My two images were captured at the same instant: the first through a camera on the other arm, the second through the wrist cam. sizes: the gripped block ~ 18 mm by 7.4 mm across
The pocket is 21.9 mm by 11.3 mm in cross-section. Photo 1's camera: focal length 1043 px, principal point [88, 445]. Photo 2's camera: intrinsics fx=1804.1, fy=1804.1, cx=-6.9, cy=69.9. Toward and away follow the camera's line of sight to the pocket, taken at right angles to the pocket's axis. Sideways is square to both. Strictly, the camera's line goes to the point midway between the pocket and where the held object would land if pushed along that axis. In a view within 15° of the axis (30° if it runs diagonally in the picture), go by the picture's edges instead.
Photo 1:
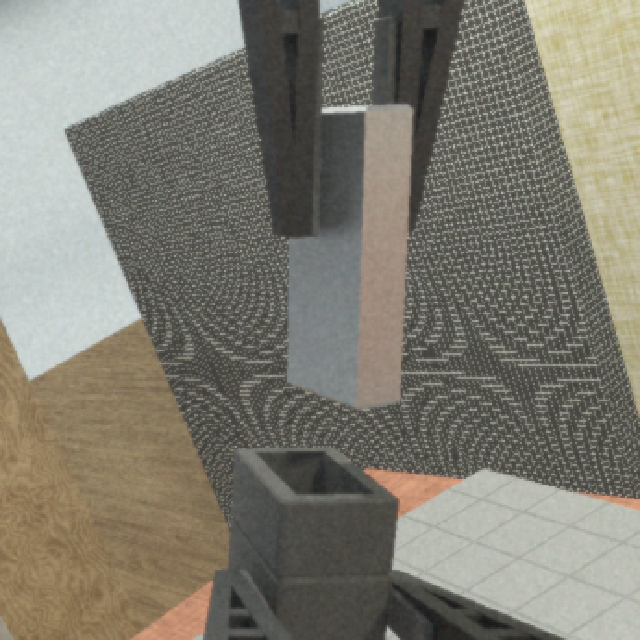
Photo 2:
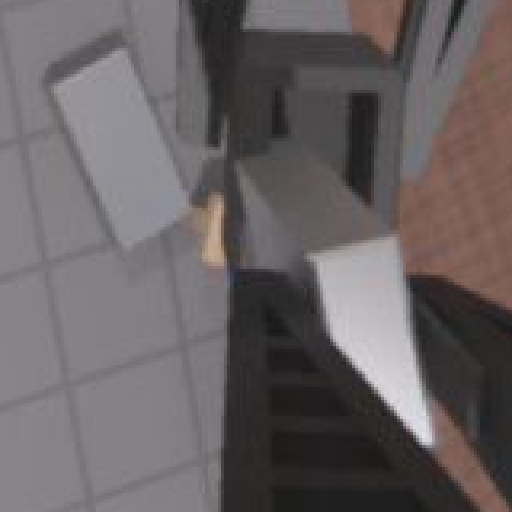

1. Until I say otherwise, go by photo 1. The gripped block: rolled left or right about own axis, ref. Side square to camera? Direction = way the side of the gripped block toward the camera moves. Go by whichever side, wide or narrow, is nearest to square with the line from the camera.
right
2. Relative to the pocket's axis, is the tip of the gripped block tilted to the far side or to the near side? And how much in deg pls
far side, 2.7 degrees
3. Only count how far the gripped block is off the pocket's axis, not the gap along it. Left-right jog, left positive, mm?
3.5 mm
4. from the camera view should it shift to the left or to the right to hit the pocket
to the left
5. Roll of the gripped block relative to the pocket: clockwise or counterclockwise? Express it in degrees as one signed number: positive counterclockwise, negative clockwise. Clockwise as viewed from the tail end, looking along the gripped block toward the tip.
15.2
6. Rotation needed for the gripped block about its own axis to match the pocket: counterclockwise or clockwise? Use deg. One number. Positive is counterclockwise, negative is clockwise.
-15.2
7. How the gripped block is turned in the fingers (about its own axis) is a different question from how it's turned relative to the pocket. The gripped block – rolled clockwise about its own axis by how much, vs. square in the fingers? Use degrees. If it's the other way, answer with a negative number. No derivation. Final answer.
-15.2
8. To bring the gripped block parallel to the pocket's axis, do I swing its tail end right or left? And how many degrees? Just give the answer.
right, 2.9 degrees
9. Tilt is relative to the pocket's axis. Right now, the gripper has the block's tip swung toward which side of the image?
Right
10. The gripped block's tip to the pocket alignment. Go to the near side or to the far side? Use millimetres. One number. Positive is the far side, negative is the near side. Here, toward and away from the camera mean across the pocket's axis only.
-3.8
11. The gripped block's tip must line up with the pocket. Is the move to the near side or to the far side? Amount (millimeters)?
near side, 3.8 mm
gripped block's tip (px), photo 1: [340, 394]
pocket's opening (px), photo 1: [311, 471]
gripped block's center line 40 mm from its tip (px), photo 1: [348, 112]
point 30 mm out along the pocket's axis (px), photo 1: [326, 268]
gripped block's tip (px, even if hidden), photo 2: [287, 234]
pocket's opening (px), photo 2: [320, 189]
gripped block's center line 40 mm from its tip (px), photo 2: [372, 350]
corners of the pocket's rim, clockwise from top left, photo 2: [273, 87], [380, 92], [365, 289], [261, 283]
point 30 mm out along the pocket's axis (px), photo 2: [360, 265]
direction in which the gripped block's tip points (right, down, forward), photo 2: [-0.01, -0.14, 0.99]
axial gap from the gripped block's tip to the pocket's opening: 11.2 mm
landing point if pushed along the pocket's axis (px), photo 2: [276, 208]
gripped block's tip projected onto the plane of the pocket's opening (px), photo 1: [335, 466]
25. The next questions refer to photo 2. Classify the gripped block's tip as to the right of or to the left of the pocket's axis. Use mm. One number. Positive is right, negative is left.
-5.1
